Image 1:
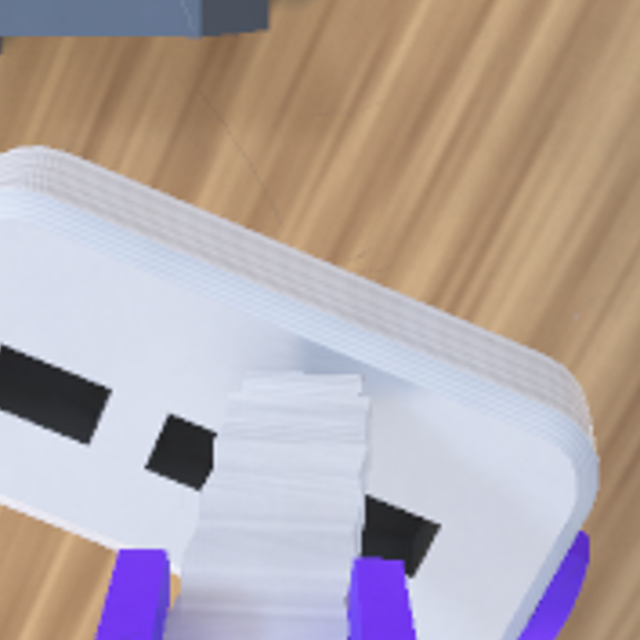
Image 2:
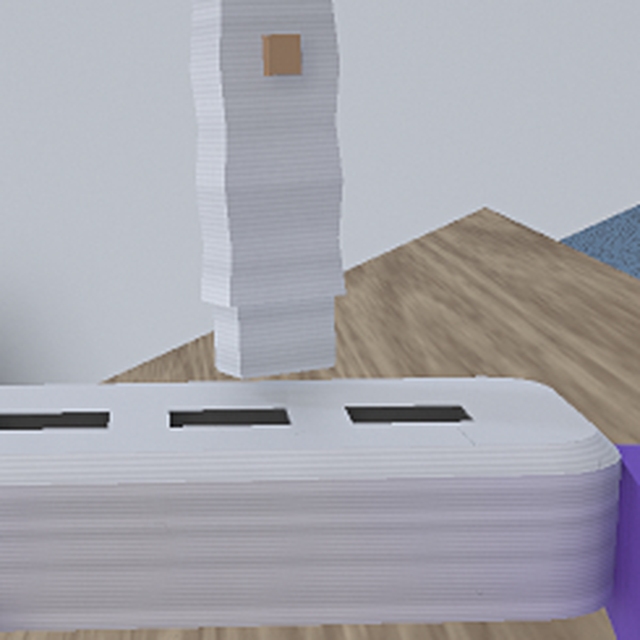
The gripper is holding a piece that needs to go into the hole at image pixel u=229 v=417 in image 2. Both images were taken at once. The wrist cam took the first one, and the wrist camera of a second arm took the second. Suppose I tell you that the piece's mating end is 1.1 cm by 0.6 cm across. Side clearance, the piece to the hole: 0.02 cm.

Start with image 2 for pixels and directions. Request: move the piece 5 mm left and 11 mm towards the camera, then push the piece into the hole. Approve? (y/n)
No. Tilt the piece's back end 2° right and 2° towards the camera, pivoting on its tip. Roll it 23° clockwise, as seen from its back end. Then make that move, and push it straight in.
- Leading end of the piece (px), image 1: [304, 401]
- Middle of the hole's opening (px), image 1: [211, 463]
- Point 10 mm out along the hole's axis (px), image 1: [201, 509]
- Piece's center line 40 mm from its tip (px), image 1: [270, 586]
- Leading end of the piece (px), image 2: [275, 369]
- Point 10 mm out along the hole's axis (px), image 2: [228, 315]
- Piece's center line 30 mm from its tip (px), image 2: [264, 73]
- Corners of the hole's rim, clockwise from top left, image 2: [170, 410], [284, 408], [289, 424], [171, 426]
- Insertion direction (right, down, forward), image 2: [0.01, 0.97, 0.25]
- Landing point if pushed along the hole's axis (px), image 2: [275, 391]
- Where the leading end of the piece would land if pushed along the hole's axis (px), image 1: [305, 392]
